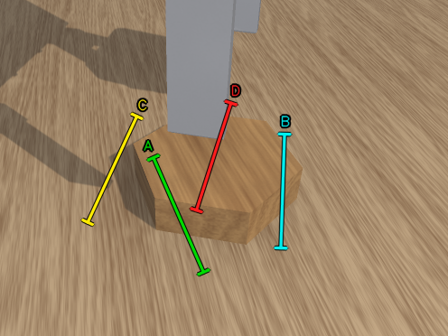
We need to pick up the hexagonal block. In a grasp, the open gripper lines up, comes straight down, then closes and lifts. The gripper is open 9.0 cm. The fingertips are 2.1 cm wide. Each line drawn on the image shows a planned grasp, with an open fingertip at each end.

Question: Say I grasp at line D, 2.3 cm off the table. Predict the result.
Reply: The fingers miss it, and close on air.
